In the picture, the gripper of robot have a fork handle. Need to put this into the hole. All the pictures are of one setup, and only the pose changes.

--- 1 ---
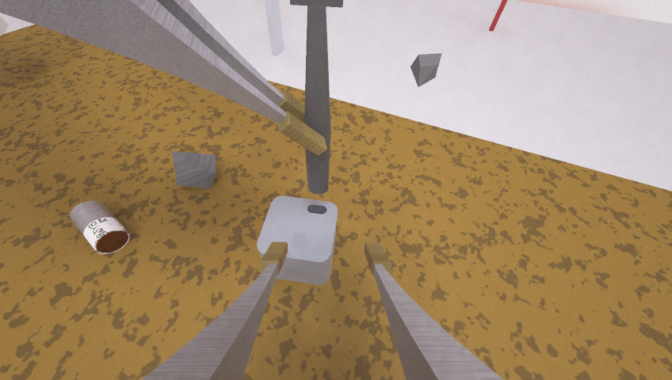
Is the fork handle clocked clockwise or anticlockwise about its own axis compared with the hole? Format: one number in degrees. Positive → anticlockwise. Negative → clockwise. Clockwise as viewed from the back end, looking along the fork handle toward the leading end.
7.3

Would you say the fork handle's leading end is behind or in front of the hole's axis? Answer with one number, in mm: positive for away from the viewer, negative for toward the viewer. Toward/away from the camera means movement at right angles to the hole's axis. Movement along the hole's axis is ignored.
-4.0

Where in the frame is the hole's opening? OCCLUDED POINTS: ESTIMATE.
[317, 209]

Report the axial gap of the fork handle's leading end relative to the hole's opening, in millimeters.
28.3

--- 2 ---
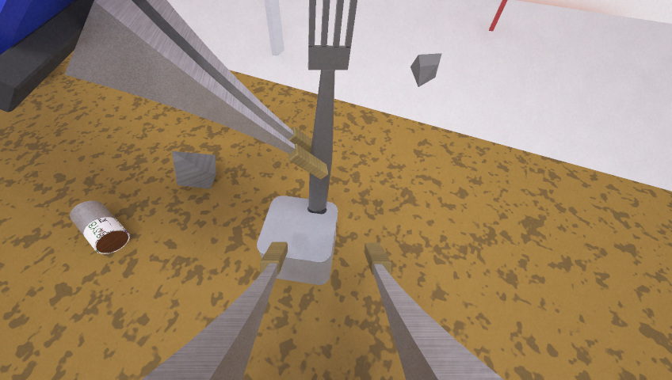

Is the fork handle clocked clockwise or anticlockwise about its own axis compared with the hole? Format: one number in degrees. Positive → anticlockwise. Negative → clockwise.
17.3

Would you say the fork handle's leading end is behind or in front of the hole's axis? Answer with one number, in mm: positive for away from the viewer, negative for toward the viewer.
0.0

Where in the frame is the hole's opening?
[317, 209]

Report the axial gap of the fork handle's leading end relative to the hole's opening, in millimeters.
0.4

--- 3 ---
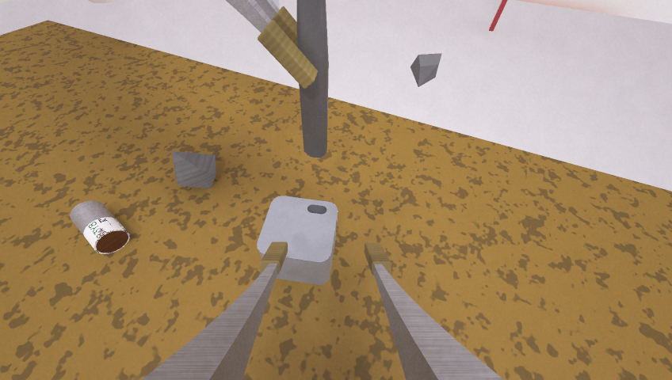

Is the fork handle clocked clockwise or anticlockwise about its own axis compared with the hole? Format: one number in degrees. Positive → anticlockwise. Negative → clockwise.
0.0

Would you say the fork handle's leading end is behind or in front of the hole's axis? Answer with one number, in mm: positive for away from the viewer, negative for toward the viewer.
0.0

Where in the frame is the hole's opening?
[317, 209]

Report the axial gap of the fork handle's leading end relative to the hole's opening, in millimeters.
60.9
